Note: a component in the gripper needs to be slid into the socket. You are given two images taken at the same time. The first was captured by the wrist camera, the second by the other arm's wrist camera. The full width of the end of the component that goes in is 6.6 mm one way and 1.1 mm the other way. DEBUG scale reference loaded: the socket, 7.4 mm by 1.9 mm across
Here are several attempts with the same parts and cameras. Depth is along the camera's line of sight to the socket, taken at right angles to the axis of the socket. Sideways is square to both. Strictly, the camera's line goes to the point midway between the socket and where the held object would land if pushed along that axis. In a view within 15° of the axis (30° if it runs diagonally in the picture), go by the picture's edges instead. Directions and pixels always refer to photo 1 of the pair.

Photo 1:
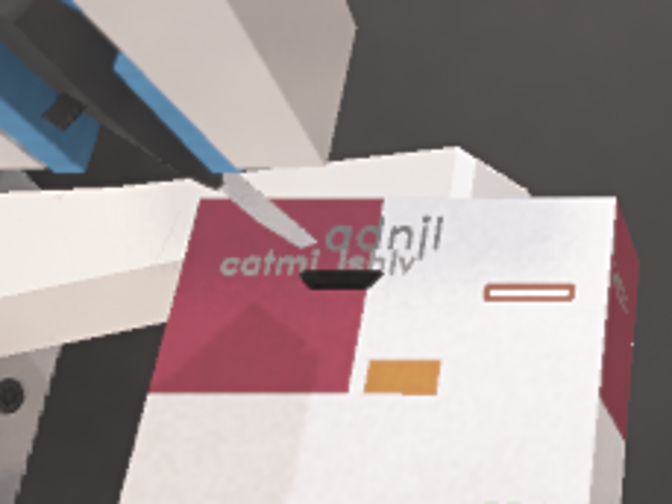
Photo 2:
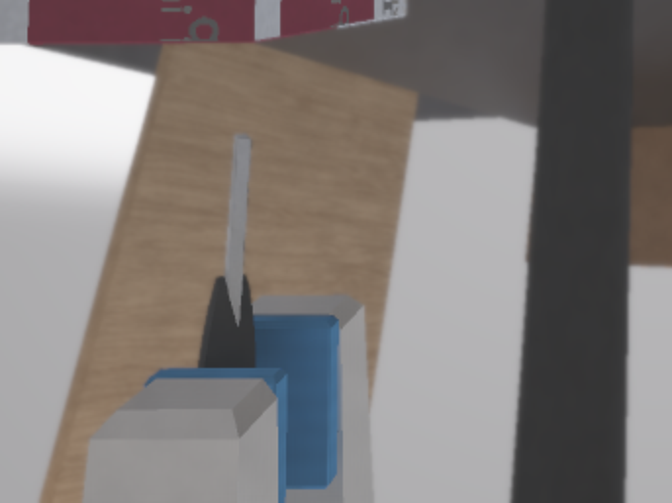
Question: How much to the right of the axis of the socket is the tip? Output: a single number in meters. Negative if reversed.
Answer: -0.0016
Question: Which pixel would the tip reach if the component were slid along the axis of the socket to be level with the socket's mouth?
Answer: (324, 272)

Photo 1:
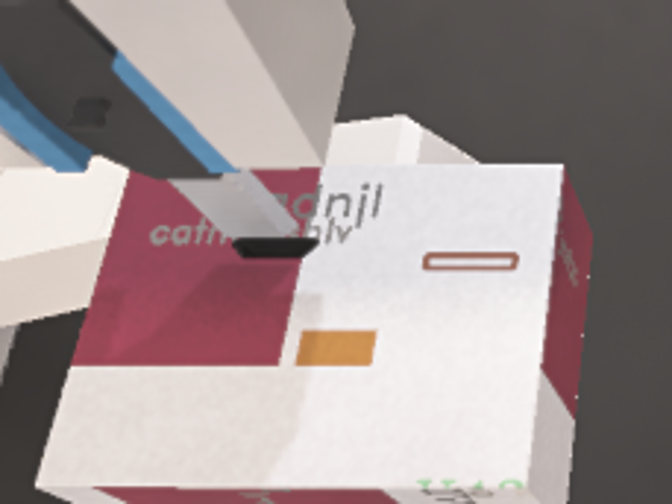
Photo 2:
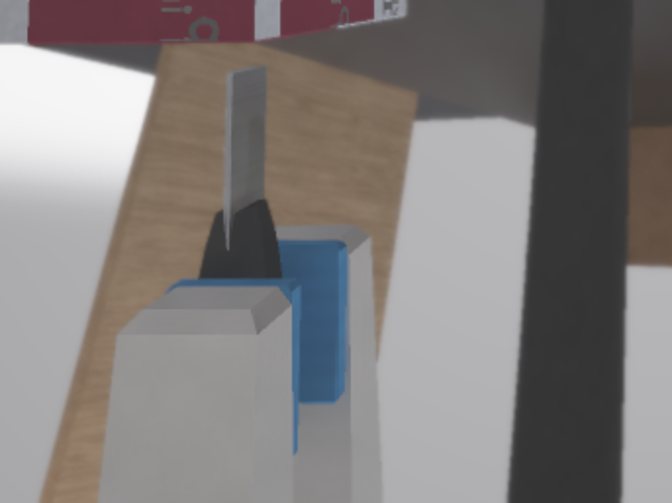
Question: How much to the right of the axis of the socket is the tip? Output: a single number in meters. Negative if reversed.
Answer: 0.0000
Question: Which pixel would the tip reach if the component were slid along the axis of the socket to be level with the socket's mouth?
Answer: (274, 248)

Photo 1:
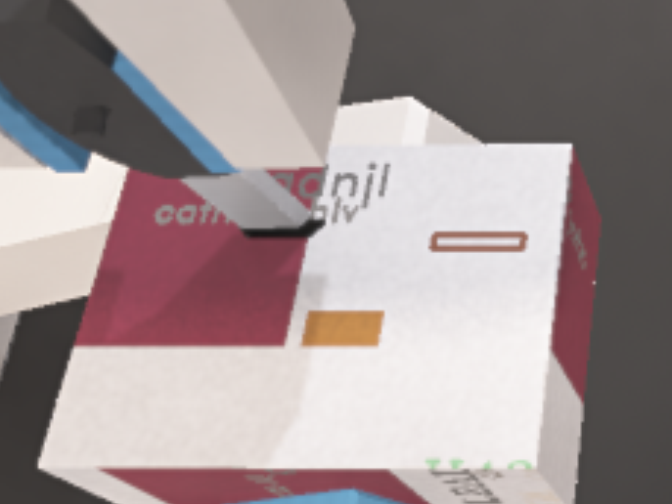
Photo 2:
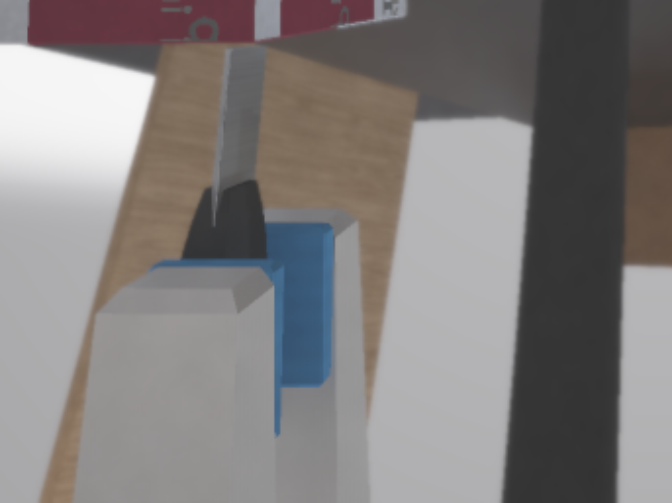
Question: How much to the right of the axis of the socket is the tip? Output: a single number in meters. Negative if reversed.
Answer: -0.0001
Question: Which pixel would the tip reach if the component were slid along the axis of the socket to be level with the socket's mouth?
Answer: (280, 229)
